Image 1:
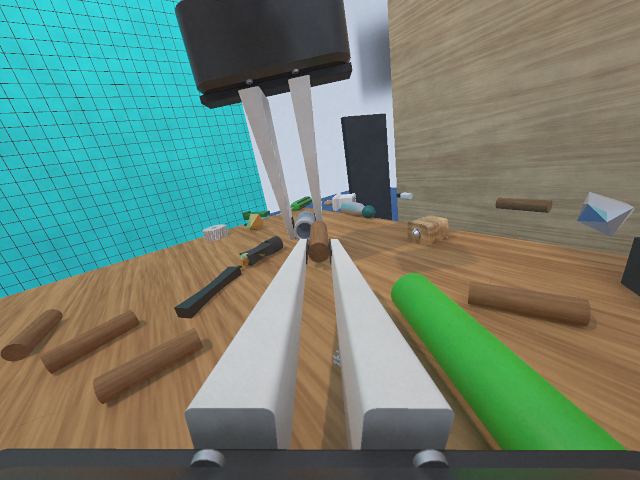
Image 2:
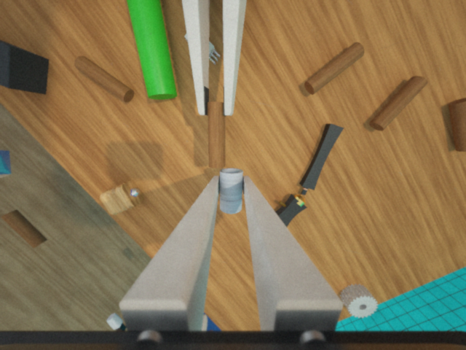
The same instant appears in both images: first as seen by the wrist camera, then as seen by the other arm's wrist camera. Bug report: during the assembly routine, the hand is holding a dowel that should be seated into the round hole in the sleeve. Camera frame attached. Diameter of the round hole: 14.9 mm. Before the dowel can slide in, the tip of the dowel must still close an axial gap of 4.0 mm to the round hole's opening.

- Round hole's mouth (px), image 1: [305, 231]
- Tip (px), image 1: [318, 228]
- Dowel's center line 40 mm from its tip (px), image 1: [318, 247]
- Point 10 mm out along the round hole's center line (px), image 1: [304, 235]
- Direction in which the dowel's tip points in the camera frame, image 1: [0.00, -0.34, 0.94]
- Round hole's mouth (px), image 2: [231, 170]
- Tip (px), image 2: [216, 166]
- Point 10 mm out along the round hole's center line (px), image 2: [231, 159]
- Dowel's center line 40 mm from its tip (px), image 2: [216, 116]
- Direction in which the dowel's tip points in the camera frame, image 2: [-0.02, 0.97, 0.26]
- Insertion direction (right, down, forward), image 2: [-0.02, 0.97, 0.26]
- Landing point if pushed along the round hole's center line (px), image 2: [217, 170]
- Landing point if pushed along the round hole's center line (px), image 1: [318, 227]
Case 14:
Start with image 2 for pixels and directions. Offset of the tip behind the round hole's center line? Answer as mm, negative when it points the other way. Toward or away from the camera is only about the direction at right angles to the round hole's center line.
-1.0
